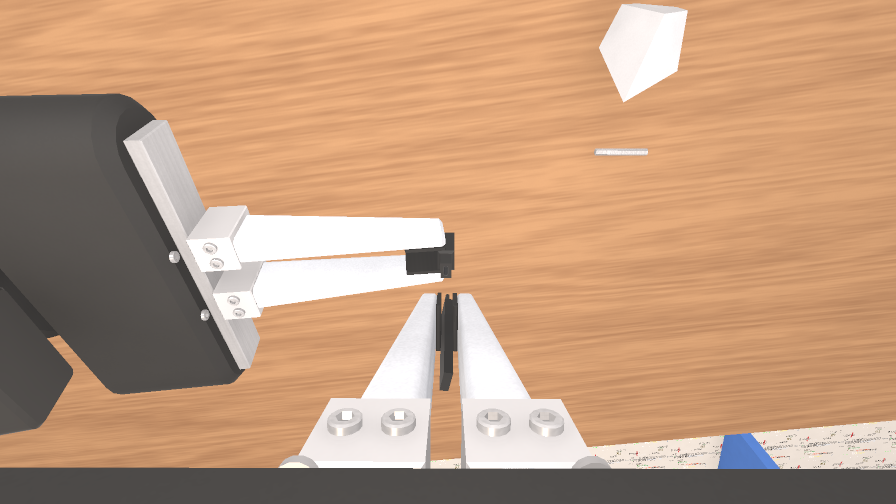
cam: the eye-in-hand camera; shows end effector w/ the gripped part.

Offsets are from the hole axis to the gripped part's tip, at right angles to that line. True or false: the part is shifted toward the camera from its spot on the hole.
True
